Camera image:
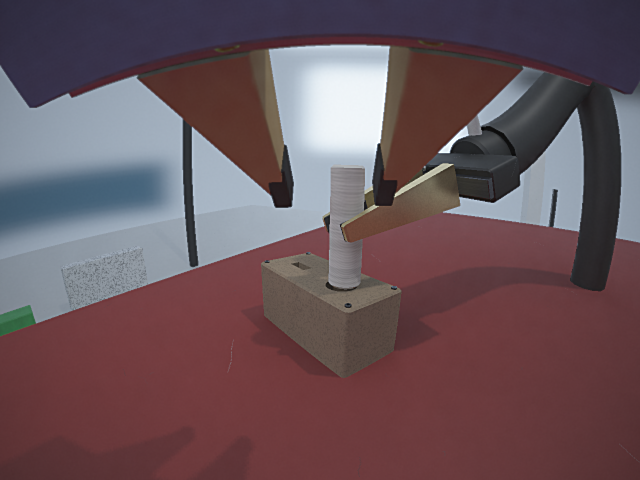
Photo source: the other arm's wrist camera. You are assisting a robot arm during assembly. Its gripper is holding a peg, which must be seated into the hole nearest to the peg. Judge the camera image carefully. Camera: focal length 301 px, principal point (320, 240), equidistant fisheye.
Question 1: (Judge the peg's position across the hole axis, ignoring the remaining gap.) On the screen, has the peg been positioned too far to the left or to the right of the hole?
It has been positioned too far to the right.
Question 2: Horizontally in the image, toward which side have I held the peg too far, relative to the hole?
The right.
